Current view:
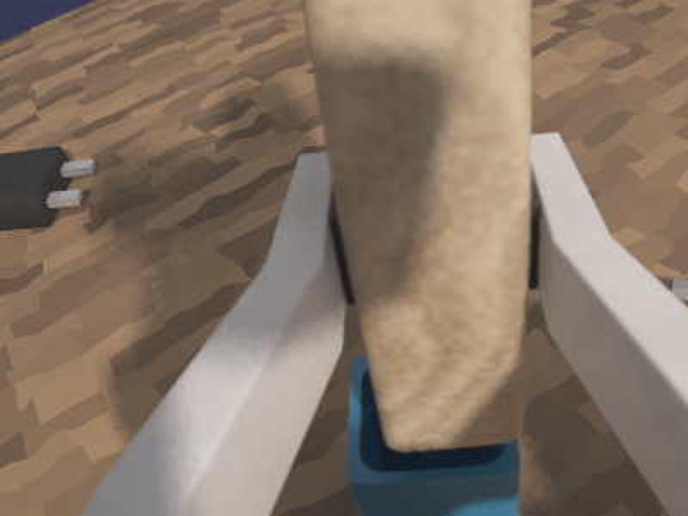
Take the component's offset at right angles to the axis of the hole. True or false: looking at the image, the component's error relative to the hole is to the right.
True
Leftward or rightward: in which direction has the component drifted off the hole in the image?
Rightward
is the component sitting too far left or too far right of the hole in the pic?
too far right
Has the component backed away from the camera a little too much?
No
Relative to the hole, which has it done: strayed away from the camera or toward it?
toward
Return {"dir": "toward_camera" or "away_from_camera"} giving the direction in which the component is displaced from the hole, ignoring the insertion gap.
{"dir": "toward_camera"}
